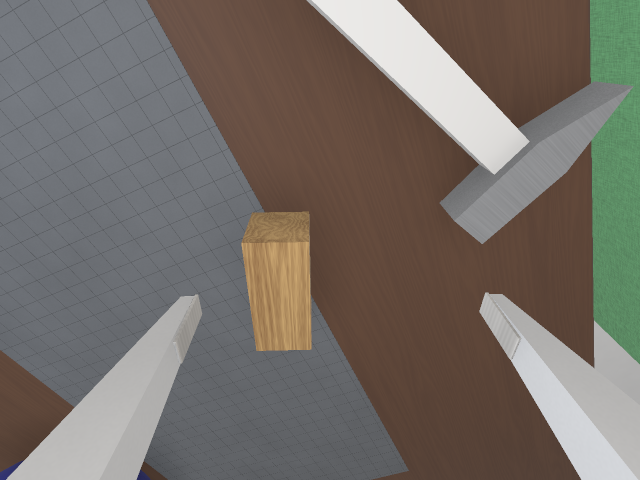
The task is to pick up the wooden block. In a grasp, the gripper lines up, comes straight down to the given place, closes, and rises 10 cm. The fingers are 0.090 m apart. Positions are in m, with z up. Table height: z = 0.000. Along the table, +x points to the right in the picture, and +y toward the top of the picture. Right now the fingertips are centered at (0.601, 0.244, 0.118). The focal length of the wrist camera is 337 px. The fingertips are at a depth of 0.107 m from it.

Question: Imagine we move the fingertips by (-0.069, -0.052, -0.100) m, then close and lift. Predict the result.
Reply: A finger hits the wooden block on the way in.

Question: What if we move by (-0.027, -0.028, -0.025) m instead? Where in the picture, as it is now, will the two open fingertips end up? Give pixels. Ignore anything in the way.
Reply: (164, 317) and (377, 315)

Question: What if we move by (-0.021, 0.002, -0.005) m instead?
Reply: (138, 288) and (413, 286)

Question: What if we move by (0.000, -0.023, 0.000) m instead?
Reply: (212, 355) and (466, 352)

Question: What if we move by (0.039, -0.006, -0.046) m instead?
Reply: (320, 244) and (519, 243)
